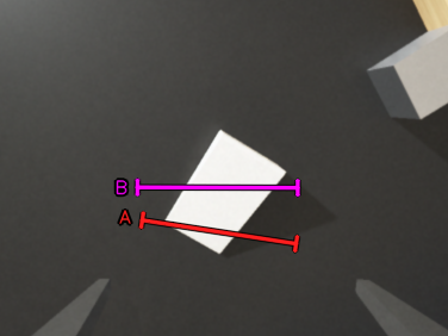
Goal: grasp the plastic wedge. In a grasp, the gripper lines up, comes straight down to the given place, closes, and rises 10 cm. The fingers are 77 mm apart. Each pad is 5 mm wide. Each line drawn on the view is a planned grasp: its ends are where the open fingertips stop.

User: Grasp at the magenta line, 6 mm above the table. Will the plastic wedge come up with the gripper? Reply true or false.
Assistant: true
